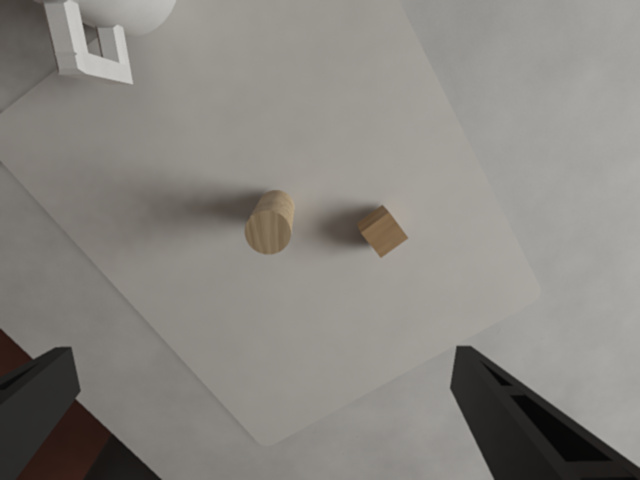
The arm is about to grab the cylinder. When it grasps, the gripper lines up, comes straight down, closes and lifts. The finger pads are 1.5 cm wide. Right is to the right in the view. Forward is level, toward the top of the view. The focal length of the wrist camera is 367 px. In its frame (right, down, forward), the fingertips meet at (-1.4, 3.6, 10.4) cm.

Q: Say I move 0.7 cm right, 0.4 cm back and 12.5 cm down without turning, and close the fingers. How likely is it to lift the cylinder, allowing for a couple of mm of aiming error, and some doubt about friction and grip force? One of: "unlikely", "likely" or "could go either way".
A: unlikely

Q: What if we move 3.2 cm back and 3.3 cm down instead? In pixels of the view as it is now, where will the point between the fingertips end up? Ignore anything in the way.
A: (280, 384)

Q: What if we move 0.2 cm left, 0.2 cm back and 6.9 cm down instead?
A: (278, 276)

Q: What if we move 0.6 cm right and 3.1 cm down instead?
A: (294, 313)

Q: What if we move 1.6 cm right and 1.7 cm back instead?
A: (323, 416)

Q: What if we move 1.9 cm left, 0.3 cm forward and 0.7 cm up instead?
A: (192, 375)

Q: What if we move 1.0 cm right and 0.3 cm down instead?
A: (305, 361)

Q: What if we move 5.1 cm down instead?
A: (280, 289)
